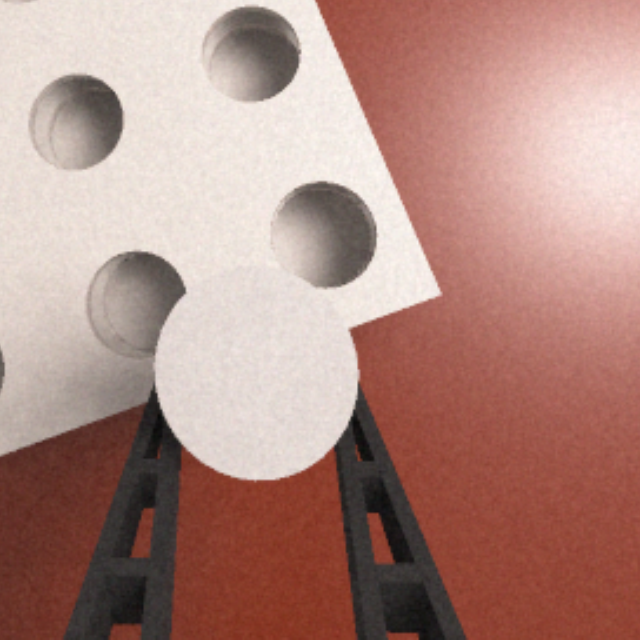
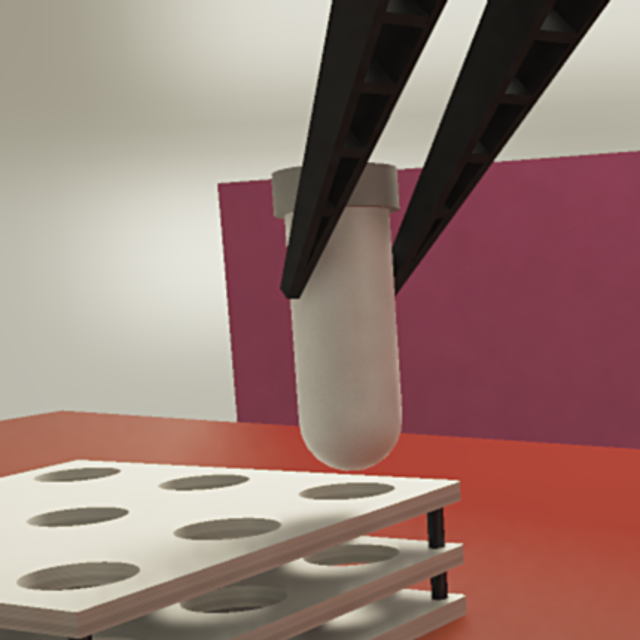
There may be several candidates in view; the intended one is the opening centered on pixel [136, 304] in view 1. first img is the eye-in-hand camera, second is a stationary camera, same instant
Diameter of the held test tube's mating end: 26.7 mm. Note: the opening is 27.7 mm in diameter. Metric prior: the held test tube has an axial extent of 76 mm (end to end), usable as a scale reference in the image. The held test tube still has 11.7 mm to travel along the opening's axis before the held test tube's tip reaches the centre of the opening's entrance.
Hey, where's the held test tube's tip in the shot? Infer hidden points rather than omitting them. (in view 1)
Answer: (255, 359)
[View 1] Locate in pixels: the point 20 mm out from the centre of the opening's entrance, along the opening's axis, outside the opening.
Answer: (120, 307)
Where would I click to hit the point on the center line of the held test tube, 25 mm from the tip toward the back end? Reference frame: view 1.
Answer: (255, 362)
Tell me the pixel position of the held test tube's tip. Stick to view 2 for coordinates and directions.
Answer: (354, 469)
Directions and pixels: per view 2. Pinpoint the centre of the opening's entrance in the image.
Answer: (227, 528)
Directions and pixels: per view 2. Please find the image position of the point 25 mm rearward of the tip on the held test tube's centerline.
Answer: (347, 373)
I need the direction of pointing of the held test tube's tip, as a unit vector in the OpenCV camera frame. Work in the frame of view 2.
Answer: [0.06, 0.99, 0.11]
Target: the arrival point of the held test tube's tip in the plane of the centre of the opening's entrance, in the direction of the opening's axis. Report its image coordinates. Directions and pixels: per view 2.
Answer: (357, 514)
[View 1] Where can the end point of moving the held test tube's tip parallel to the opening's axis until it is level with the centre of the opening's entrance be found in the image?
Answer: (257, 354)
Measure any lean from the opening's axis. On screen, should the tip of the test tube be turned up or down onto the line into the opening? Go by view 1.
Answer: up
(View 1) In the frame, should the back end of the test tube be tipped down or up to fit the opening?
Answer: down
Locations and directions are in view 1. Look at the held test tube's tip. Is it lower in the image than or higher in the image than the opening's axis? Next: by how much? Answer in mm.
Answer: Lower, 12.4 mm
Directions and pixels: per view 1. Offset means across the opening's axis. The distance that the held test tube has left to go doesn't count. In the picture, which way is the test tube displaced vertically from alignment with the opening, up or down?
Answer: Down
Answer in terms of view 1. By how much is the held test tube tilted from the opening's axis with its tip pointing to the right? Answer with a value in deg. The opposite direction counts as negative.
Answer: -3
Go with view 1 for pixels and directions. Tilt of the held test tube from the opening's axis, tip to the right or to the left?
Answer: Left
